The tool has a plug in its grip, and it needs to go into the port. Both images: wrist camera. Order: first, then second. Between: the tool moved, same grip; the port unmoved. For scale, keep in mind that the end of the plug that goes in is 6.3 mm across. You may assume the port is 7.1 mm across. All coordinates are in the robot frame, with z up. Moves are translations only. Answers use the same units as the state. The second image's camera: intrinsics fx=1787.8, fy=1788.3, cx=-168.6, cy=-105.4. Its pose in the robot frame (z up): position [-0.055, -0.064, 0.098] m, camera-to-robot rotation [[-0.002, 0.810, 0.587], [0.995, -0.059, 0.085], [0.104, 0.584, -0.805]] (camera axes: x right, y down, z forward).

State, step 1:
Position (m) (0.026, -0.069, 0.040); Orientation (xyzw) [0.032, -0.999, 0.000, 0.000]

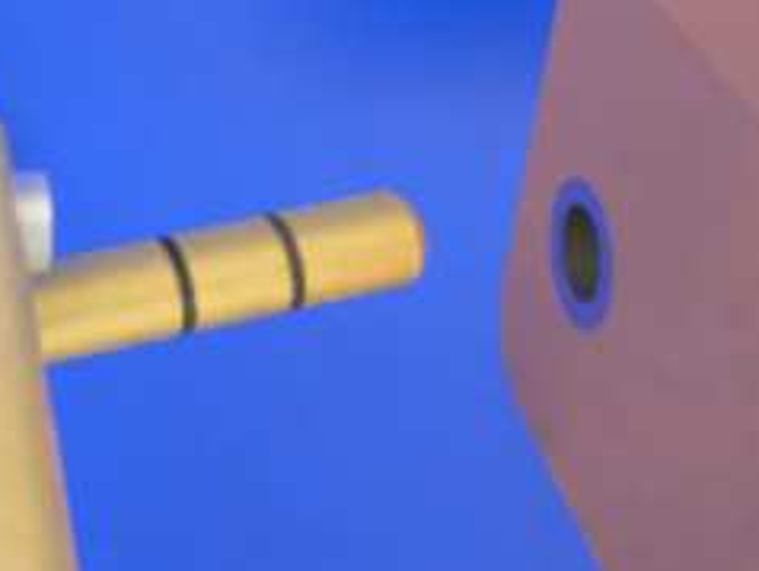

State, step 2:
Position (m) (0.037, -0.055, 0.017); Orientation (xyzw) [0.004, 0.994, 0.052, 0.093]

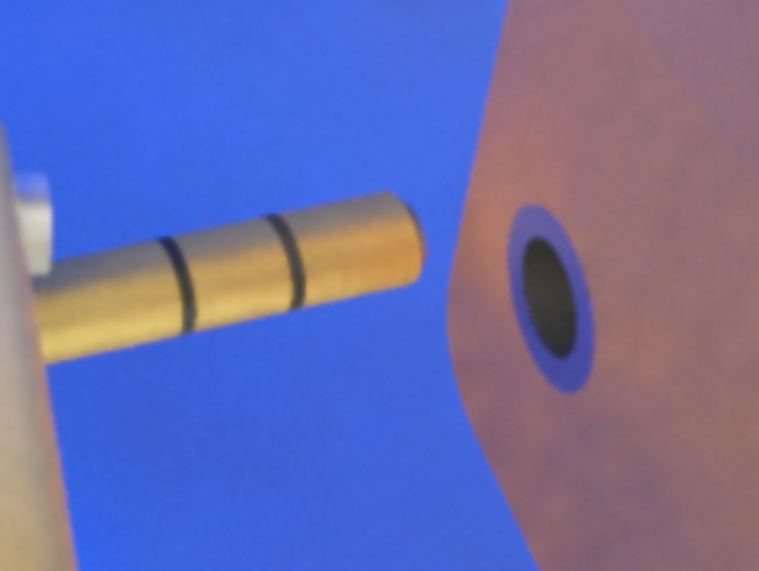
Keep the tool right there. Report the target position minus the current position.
(0.000, 0.000, 0.000)
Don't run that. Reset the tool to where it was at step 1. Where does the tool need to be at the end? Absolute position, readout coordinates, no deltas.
(0.026, -0.069, 0.040)
